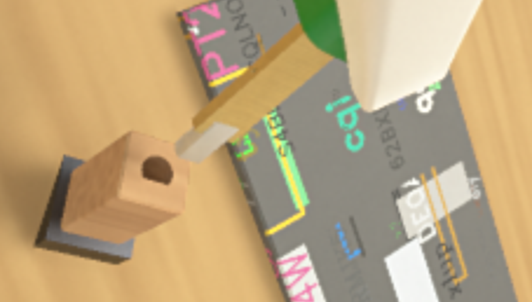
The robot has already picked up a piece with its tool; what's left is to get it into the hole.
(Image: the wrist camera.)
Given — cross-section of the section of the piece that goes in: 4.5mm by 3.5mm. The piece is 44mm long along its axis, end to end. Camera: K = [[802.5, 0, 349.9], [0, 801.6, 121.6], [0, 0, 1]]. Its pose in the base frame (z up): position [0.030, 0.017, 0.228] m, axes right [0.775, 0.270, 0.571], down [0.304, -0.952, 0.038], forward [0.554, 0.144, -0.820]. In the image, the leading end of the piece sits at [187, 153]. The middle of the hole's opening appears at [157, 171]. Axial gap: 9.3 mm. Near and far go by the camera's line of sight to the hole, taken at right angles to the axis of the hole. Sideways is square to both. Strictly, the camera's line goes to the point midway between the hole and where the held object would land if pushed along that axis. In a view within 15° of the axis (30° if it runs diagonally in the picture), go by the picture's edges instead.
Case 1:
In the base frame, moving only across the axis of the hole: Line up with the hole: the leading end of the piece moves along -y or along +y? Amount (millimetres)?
0 mm
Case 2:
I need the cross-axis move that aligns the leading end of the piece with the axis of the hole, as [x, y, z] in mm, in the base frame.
[0.2, 0.0, 0.0]
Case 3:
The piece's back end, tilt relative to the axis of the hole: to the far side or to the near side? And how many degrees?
18° to the far side
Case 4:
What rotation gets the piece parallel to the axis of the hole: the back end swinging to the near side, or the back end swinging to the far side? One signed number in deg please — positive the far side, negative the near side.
-18
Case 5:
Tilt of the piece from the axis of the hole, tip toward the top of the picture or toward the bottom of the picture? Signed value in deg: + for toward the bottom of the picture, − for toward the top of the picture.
8
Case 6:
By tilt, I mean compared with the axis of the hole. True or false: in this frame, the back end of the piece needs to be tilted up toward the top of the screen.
False
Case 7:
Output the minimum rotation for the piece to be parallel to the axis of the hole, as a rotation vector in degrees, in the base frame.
[19, -7, 3]
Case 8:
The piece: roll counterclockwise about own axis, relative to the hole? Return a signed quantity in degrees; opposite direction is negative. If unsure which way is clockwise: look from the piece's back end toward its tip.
7
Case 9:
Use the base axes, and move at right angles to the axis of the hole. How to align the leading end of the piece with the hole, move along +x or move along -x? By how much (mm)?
0 mm
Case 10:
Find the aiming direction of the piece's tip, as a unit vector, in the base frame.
[-0.12, -0.65, -0.75]
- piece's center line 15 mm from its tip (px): [256, 92]
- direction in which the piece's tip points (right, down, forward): [-0.70, 0.55, 0.46]
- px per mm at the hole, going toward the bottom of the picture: 6.8
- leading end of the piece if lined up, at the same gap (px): [188, 153]
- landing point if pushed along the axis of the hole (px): [156, 171]
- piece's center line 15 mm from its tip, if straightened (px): [244, 119]
